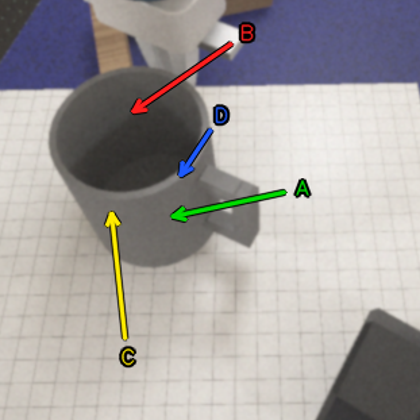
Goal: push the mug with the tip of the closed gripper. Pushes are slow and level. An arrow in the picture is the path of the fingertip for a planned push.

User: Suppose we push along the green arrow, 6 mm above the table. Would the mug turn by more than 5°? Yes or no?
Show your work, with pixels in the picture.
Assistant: The push goes from [284, 192] to [173, 216].
In the picture, it goes mostly left.
The center of mass is at [156, 182]. Projected to the push's height, it's at [165, 207].
The push's line passes below the center of mass.
Pushing left, below the center of mass, turns it clockwise.
Answer: Yes
